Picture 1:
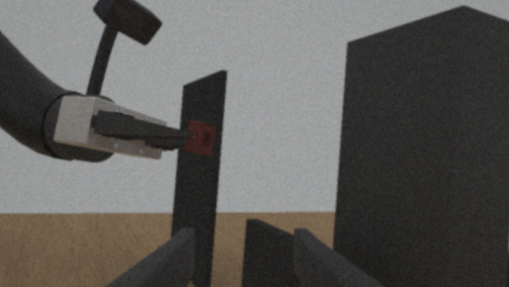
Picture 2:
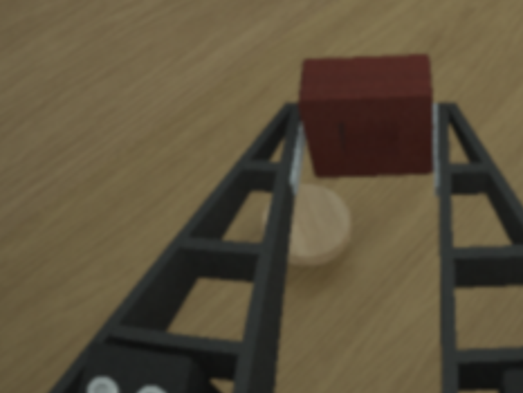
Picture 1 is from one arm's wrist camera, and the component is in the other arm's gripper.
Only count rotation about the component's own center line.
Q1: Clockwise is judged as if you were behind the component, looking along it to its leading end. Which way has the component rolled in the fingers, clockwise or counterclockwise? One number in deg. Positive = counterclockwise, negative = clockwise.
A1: 0
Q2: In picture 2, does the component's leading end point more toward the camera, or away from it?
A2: Away
